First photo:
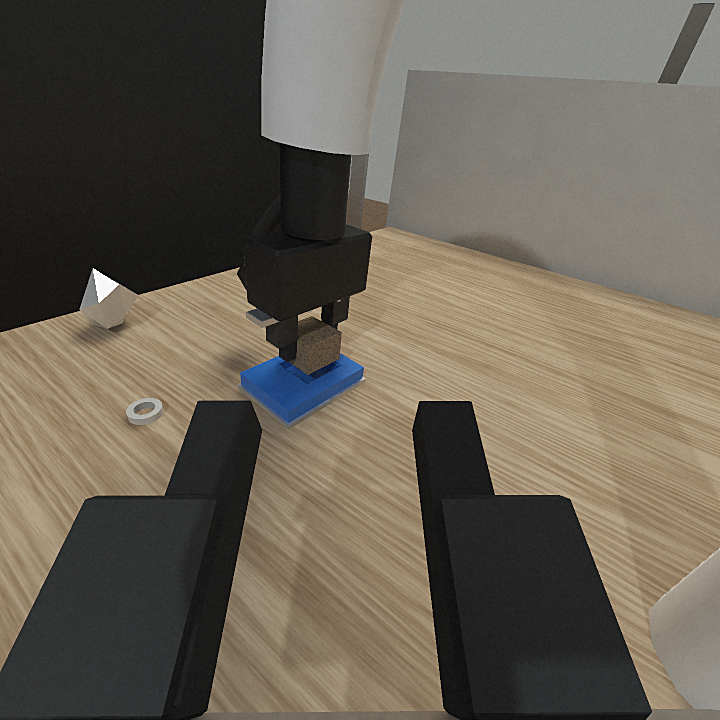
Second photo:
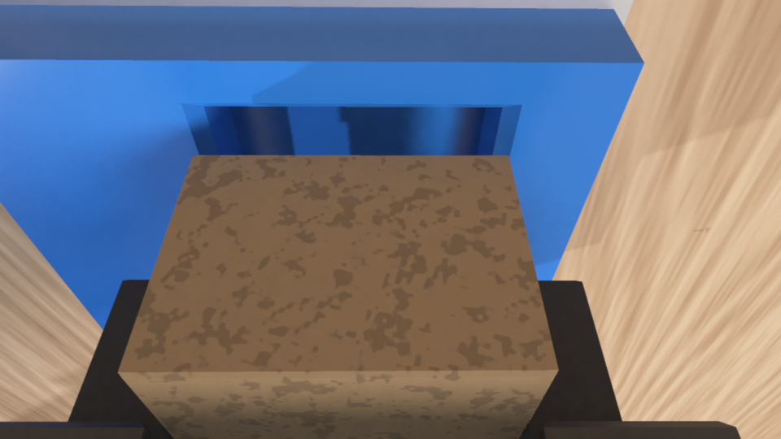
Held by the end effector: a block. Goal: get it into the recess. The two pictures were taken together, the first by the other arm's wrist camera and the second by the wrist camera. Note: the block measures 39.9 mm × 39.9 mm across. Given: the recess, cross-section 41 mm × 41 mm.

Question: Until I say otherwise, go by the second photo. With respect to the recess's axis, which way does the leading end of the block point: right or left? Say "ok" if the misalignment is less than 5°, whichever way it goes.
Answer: ok
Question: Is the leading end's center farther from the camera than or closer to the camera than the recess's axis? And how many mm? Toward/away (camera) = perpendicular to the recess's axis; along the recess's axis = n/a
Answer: 0 mm
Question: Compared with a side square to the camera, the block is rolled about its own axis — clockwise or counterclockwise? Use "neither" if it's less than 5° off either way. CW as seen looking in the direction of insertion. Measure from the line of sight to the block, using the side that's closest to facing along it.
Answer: neither
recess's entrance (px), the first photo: (309, 363)
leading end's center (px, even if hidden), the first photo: (309, 357)
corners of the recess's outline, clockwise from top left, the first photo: (278, 361), (310, 347), (339, 365), (307, 382)
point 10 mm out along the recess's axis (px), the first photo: (309, 354)
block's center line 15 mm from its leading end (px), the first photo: (310, 344)
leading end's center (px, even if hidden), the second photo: (357, 249)
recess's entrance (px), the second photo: (358, 216)
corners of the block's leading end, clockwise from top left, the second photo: (198, 155), (504, 155), (467, 314), (254, 315)
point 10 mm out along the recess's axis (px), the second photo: (356, 265)
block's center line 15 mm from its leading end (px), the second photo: (354, 336)
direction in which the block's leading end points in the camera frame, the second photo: [-0.01, -0.75, 0.66]
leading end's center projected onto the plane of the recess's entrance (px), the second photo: (358, 215)
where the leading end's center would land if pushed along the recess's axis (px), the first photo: (309, 363)
